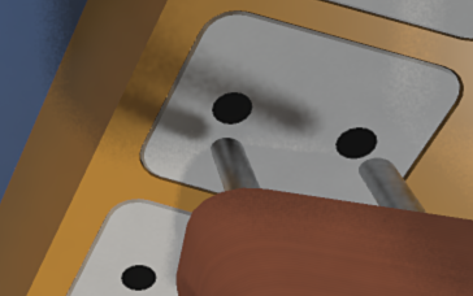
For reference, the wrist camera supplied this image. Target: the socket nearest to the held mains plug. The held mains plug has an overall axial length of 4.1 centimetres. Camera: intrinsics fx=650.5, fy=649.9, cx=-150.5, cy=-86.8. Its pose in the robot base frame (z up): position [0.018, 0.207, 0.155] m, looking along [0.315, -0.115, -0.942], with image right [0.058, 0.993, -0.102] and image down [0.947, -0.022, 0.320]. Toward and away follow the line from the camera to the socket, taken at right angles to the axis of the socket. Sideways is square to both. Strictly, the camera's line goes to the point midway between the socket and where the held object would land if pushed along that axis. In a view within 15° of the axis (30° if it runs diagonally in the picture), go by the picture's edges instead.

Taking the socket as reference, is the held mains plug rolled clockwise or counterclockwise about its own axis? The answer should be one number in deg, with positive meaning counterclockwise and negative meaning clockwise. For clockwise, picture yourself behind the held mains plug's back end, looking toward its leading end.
+16
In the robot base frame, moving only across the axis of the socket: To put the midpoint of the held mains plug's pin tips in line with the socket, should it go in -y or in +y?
+y
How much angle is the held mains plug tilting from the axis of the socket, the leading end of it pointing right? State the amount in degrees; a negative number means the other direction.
+9
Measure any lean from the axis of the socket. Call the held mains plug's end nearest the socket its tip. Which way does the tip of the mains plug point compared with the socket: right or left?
Right
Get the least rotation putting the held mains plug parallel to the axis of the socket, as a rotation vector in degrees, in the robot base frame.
[-9, -3, 0]
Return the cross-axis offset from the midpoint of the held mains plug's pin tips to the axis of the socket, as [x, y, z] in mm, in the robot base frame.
[-2.8, 0.7, 0.0]
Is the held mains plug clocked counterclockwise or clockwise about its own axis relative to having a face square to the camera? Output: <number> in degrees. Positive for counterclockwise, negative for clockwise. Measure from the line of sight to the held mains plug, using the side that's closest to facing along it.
-31
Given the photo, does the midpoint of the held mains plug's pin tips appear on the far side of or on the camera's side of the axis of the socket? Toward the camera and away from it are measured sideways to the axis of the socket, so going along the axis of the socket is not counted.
far side
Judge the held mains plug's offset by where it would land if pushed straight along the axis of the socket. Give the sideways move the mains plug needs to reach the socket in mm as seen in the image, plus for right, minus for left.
+2.3 mm
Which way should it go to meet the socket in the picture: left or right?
Right
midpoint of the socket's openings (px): (294, 125)
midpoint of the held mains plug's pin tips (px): (298, 157)
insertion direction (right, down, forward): [0.10, -0.32, 0.94]
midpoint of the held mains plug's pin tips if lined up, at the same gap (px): (307, 140)
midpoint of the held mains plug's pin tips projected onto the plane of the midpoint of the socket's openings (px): (286, 141)
